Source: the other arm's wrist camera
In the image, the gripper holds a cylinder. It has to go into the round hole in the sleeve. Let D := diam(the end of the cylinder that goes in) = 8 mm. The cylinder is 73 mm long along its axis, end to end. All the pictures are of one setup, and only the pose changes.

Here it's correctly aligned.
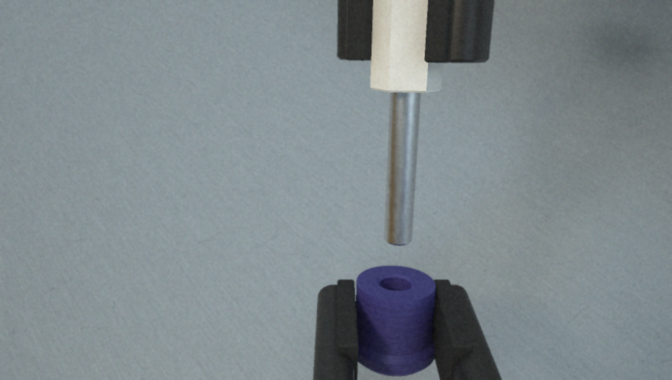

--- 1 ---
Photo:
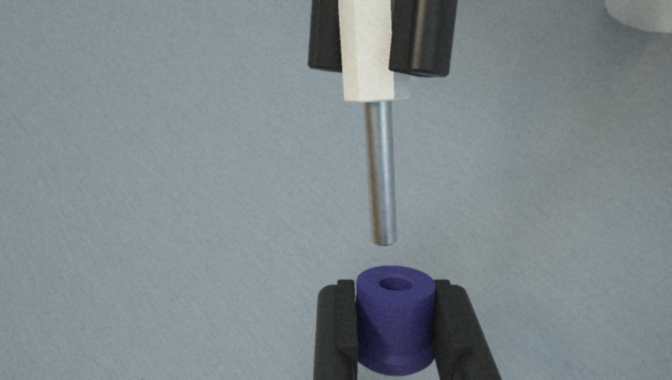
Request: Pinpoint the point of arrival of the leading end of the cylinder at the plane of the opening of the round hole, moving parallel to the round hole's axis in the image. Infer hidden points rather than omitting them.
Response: [382, 271]
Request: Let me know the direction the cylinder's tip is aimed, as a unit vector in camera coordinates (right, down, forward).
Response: [0.07, 0.97, 0.23]
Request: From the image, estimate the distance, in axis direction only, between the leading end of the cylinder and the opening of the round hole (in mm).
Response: 9.6 mm

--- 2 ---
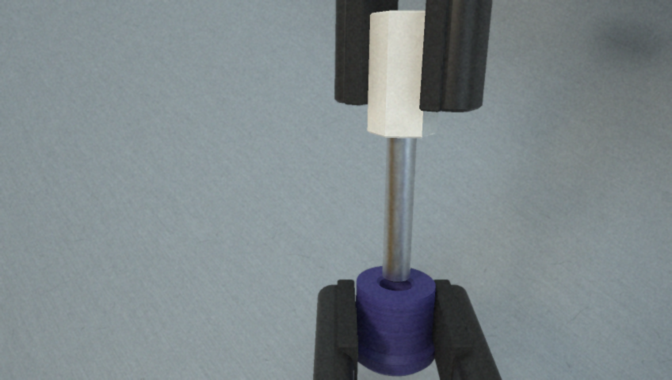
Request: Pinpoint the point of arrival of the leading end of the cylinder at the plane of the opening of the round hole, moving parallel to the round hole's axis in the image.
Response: [395, 281]
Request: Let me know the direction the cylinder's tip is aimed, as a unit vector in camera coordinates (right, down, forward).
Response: [0.00, 0.96, 0.28]
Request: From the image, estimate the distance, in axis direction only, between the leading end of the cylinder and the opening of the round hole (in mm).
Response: 1.5 mm

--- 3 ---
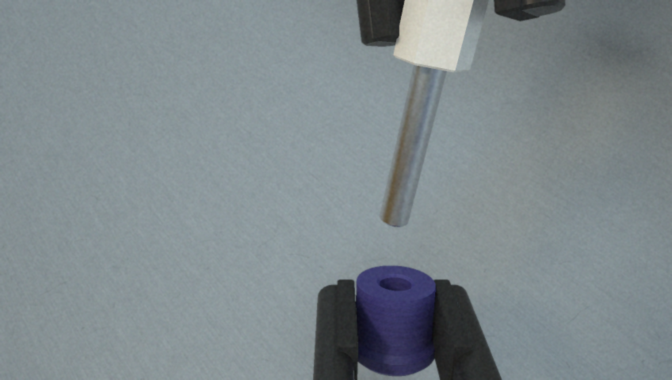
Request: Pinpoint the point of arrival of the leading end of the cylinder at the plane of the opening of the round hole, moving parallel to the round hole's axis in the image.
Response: [390, 289]
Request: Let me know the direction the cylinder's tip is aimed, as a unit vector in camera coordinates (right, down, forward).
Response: [-0.17, 0.91, 0.39]
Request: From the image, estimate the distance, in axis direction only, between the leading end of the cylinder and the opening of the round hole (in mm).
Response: 20.6 mm

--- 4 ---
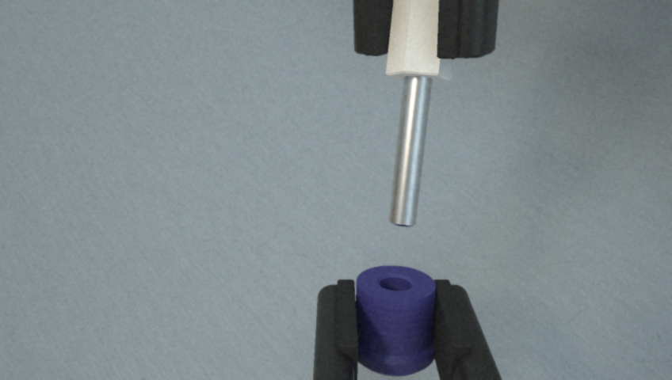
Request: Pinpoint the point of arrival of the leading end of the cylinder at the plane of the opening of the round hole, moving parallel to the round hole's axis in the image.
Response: [399, 274]
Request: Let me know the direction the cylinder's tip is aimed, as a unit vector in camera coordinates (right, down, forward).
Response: [-0.10, 0.99, 0.10]
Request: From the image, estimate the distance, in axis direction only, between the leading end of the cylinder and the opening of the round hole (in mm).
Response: 16.1 mm

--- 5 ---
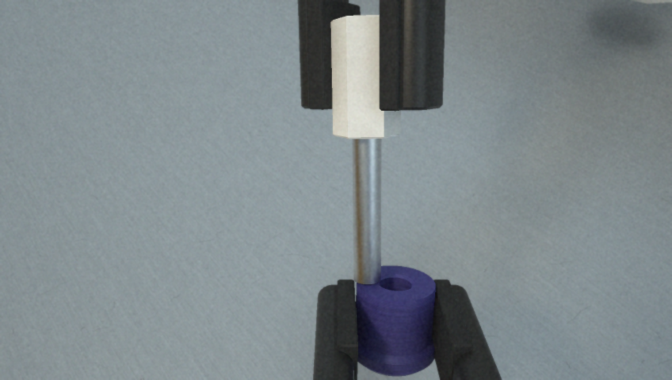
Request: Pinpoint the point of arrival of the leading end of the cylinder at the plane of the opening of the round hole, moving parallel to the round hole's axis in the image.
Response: [367, 281]
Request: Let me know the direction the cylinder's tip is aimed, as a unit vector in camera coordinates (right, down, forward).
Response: [0.02, 0.98, 0.21]
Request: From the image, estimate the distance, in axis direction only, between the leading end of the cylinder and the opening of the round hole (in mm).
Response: 0.4 mm

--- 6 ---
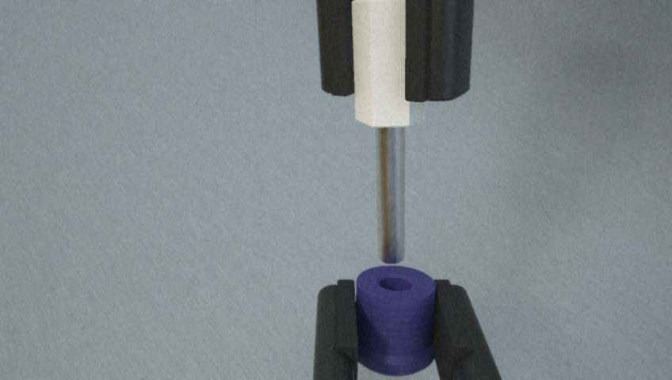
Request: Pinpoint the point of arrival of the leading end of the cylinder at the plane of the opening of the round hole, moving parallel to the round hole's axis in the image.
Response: [390, 274]
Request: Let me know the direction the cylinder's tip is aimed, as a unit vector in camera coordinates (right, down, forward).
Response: [0.05, 0.93, 0.38]
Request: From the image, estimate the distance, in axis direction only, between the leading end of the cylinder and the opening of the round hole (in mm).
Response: 5.2 mm
